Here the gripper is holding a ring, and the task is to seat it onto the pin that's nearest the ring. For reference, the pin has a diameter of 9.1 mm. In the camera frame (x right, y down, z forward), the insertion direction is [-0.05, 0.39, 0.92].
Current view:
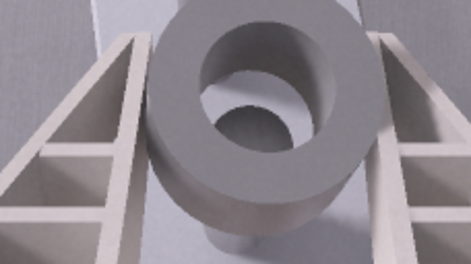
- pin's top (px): (250, 147)
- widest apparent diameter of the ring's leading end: 214 px
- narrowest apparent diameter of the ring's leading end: 204 px
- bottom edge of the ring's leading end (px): (252, 236)
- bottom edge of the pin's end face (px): (250, 191)
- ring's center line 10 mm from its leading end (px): (263, 97)
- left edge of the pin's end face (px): (206, 147)
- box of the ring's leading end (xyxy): [145, 29, 357, 236]
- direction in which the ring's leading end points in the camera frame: [-0.11, 0.44, 0.89]
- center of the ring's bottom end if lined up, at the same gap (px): (254, 126)
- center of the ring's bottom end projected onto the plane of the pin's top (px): (247, 150)
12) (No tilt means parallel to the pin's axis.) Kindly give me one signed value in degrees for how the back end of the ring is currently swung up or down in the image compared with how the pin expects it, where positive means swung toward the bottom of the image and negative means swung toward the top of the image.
-3°
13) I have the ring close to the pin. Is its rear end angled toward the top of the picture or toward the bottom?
Top
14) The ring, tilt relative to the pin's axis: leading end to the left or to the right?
left
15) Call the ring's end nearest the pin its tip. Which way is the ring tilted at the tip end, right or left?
Left
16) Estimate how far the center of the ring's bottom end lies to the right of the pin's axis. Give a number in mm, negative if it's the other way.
0
